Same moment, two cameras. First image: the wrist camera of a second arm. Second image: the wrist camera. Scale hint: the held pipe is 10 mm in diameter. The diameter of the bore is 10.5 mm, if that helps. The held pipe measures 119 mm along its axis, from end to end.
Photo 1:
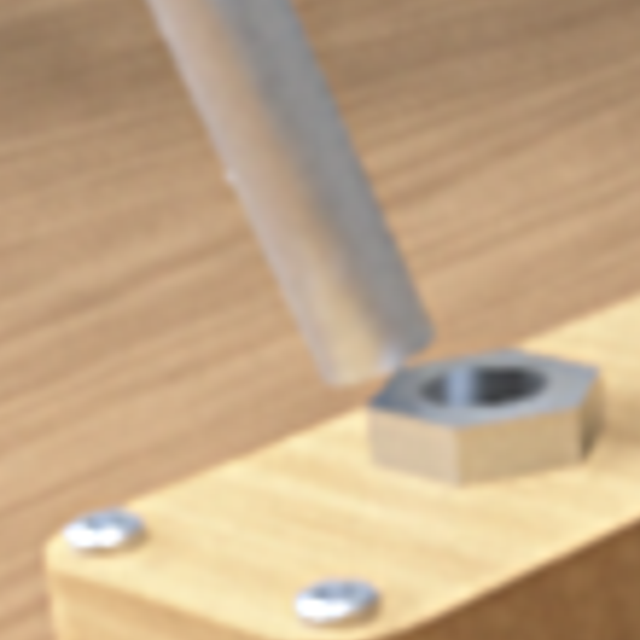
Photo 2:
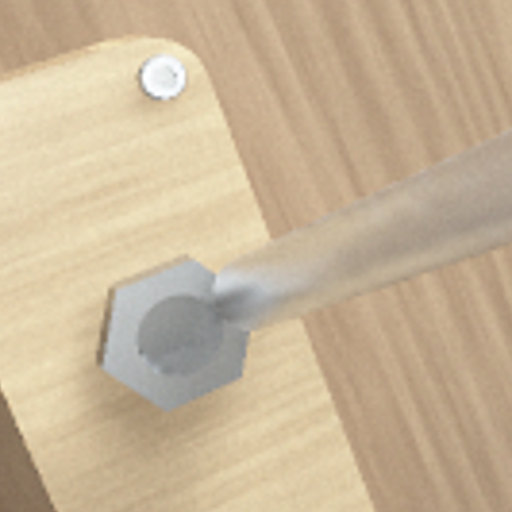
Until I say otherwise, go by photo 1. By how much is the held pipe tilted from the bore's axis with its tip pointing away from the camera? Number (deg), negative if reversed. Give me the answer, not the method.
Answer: 1

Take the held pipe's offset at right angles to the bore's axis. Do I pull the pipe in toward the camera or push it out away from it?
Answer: Pull it in toward the camera, 6 mm.

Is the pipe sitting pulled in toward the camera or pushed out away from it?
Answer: Pushed out away from the camera, 6 mm.

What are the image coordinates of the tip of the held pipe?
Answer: (380, 354)

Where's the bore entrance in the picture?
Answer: (484, 386)

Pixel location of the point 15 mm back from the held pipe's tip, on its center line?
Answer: (305, 189)

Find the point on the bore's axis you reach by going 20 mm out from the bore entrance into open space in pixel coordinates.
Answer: (463, 139)

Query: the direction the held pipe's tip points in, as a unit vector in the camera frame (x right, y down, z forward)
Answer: [0.39, 0.84, 0.36]

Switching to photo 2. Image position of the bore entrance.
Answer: (180, 335)

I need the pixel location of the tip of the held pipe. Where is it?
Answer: (252, 292)

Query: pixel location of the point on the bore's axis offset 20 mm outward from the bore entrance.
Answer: (217, 366)

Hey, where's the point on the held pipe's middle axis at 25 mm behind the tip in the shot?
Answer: (327, 262)

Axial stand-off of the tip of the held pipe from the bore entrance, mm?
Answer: 2 mm

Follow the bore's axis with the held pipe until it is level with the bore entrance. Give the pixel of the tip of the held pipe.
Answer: (248, 290)

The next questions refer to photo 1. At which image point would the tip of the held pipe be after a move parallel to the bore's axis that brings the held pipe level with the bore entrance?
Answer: (381, 374)

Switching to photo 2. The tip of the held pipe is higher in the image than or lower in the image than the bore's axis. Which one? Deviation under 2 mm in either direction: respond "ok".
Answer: higher
